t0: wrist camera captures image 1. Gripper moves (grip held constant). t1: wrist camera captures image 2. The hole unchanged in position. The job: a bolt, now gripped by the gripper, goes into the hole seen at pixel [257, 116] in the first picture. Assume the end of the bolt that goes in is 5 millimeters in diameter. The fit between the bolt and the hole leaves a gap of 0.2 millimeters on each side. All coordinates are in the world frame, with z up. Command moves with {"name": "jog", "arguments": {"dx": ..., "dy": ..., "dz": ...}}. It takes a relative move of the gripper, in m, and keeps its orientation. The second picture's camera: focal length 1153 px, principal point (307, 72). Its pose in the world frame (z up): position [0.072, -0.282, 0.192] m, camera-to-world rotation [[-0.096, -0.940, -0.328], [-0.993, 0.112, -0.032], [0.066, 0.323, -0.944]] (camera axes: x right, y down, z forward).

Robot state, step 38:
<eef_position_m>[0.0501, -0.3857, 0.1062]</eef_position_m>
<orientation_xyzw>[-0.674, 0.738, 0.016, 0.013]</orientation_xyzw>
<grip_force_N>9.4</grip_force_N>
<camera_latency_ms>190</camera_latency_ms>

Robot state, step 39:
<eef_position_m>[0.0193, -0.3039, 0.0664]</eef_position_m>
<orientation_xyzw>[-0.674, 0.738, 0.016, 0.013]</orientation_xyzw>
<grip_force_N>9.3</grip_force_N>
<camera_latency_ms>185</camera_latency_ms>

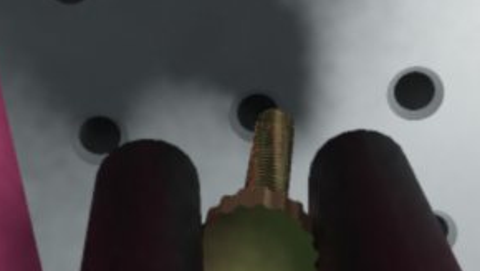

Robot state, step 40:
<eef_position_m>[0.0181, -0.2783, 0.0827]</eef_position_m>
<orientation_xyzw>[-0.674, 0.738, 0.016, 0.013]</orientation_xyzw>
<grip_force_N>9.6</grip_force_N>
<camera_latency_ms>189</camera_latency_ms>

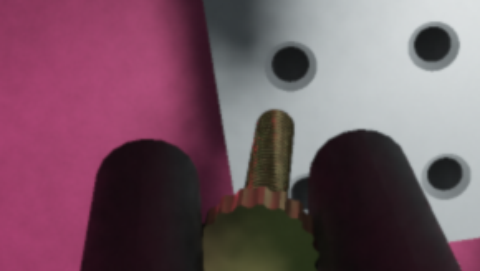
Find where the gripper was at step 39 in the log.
[0.0193, -0.3039, 0.0664]
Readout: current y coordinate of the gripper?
-0.2783 m
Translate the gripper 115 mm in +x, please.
{"name": "jog", "arguments": {"dx": 0.1150, "dy": 0.0000, "dz": 0.0000}}
